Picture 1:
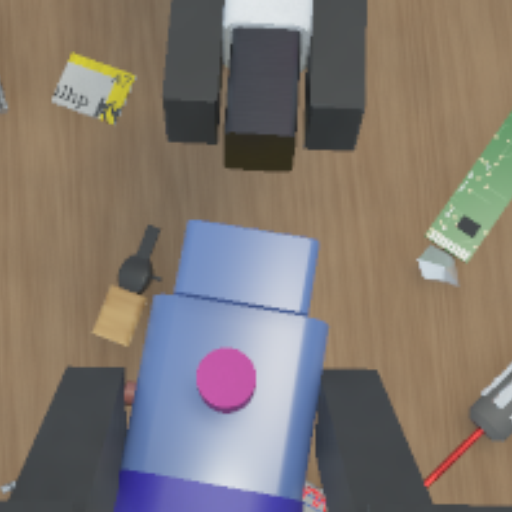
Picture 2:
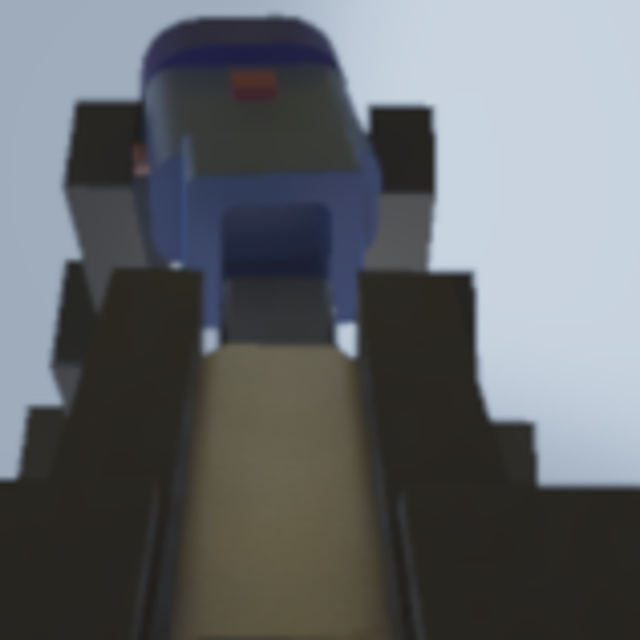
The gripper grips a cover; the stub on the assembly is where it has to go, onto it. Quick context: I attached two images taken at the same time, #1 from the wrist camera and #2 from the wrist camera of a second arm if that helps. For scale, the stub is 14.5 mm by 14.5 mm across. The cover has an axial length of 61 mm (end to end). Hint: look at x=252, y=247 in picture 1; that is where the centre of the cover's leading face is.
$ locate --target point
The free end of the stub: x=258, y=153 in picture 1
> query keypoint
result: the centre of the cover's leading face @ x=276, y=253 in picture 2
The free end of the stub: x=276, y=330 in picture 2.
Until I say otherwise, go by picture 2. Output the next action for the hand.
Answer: Swing the cover's back end 6° right and 9° away from the camera, pivoting on its leading end. Shift the cover 3 mm away from the camera. Then guide it straight on.

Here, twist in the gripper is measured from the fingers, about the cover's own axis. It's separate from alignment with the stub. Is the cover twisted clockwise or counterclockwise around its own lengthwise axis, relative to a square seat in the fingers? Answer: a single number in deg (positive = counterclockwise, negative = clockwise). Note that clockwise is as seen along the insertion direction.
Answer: +1
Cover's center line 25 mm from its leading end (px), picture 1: x=231, y=369
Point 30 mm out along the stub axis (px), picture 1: x=249, y=288
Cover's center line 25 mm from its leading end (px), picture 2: x=259, y=175
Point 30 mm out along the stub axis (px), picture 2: x=275, y=250
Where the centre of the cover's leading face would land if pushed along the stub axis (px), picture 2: x=277, y=305
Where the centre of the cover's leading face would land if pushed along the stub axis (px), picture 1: x=258, y=161

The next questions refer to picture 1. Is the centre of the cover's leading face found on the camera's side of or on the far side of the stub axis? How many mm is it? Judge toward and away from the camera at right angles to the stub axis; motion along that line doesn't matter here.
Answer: 3 mm to the far side
